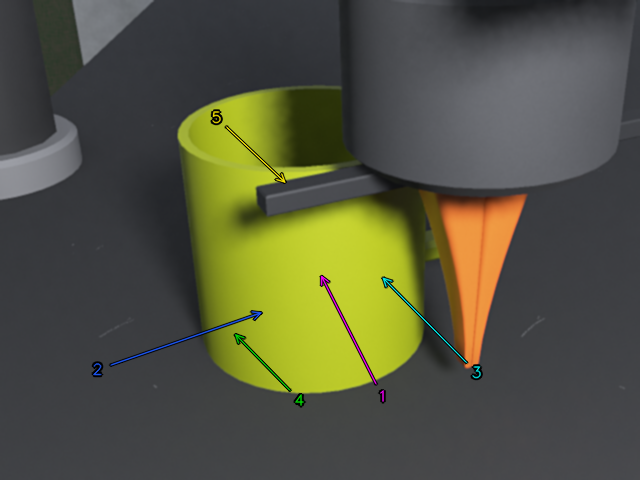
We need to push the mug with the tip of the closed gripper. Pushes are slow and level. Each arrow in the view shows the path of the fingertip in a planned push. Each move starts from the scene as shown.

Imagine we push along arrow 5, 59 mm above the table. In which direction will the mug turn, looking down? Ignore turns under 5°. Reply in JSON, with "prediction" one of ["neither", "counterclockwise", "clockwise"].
{"prediction": "counterclockwise"}

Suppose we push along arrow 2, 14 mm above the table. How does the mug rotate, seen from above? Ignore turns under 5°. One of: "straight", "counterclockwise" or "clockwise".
straight

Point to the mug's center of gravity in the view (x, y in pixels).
(323, 243)

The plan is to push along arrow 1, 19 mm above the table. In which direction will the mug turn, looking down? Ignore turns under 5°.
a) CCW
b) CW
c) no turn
c
